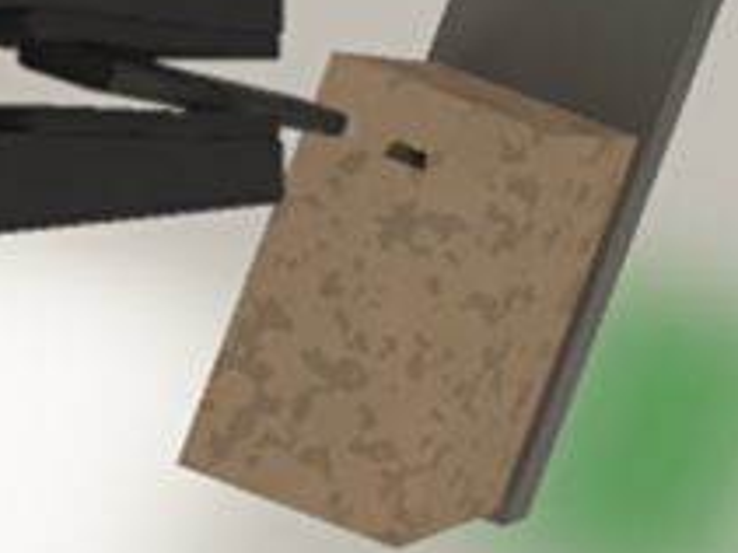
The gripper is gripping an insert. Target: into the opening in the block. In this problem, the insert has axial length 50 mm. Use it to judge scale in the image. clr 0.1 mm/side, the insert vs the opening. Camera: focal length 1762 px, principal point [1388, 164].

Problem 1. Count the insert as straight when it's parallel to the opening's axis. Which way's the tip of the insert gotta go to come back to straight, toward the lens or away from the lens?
Toward
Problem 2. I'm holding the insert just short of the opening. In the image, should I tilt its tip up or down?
Up
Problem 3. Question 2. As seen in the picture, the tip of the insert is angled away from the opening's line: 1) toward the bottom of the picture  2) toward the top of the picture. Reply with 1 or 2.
1
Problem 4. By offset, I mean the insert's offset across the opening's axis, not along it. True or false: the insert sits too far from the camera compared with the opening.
False
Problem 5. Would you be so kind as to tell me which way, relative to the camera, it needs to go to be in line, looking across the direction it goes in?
Away from the camera
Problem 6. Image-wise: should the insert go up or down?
Down
